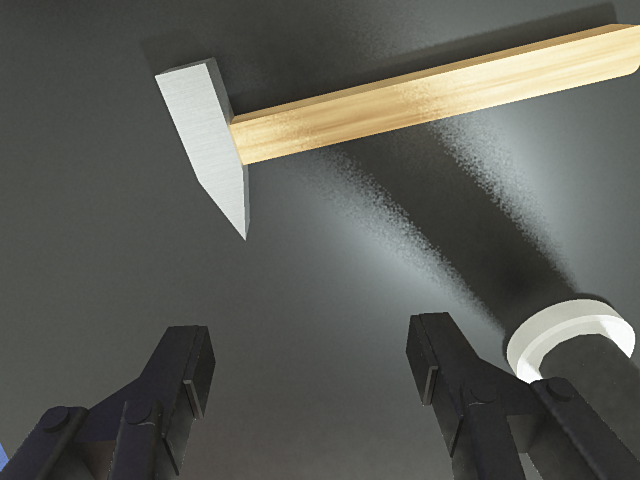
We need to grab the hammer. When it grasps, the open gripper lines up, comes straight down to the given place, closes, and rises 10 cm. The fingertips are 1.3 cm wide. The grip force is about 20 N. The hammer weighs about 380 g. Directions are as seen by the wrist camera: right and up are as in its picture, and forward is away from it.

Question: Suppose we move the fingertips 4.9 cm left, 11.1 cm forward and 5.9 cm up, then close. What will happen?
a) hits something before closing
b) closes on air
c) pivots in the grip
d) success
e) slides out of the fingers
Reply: d
